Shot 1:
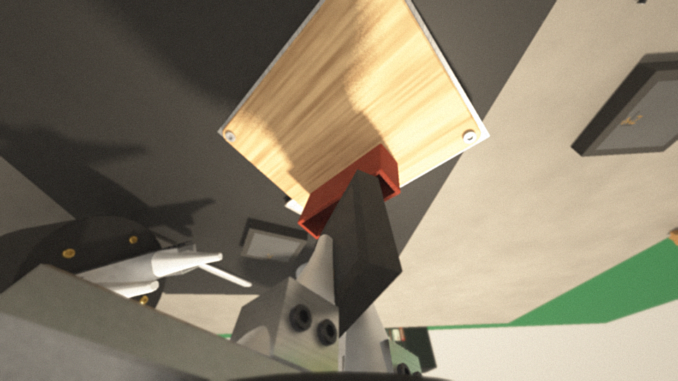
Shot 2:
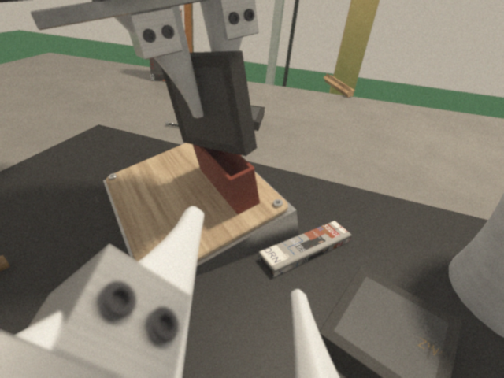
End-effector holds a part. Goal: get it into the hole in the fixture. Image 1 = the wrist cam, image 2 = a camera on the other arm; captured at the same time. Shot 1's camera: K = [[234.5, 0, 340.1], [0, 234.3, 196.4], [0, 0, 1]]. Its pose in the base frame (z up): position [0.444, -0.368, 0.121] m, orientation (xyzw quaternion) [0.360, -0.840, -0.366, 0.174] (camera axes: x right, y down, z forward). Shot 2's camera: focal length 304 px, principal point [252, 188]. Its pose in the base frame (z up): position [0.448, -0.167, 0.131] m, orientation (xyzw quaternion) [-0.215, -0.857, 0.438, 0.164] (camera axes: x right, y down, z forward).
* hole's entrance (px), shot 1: [344, 209]
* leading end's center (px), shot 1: [342, 214]
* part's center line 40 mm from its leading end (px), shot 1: [343, 287]
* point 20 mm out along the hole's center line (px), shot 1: [337, 239]
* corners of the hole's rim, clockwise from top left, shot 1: [301, 223], [379, 173], [395, 192], [316, 236]
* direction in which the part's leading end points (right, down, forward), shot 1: [0.00, -0.56, 0.83]
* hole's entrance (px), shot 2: [219, 150]
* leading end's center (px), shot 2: [217, 145]
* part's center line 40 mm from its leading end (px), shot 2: [201, 74]
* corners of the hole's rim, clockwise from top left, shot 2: [193, 136], [209, 129], [250, 167], [230, 176]
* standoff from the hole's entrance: 4 mm
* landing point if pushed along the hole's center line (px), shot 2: [219, 150]
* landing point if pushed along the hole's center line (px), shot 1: [344, 209]

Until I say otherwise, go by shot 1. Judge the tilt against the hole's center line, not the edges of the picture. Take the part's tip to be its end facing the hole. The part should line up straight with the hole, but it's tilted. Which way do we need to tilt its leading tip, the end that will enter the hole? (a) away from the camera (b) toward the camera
b

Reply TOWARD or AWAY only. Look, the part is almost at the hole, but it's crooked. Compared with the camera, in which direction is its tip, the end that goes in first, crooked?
AWAY

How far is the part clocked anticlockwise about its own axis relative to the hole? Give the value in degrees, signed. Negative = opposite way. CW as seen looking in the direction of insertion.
23

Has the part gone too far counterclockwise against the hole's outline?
Yes

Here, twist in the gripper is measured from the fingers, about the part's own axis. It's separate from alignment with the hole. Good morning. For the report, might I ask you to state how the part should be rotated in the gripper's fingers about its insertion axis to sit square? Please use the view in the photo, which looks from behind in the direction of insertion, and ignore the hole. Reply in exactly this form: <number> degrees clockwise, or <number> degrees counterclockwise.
24 degrees clockwise

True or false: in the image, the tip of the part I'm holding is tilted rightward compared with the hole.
False
